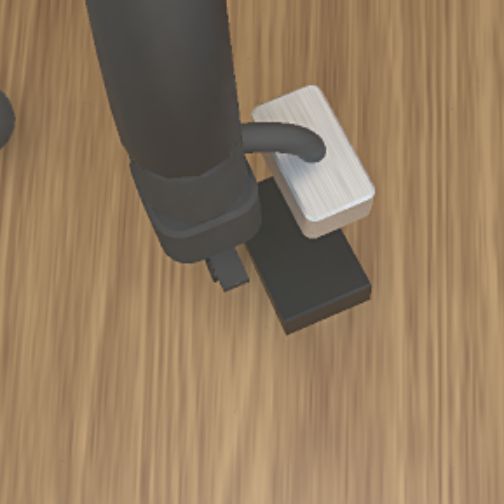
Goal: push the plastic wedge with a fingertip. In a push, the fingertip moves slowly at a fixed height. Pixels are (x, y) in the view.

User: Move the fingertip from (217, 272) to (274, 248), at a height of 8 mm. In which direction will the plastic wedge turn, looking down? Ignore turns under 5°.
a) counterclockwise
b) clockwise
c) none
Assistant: b
